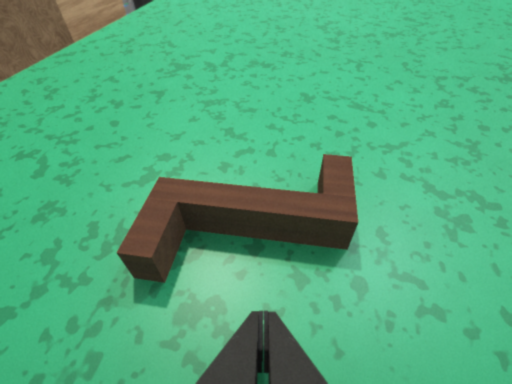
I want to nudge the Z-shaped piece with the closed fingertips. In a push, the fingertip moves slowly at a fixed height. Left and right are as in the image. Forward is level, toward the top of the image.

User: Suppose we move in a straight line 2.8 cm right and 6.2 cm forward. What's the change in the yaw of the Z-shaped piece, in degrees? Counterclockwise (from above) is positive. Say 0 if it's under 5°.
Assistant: 22

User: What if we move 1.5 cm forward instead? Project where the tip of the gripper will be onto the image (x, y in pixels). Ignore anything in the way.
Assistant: (262, 281)

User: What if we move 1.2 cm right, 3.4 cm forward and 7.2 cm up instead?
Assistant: (305, 92)
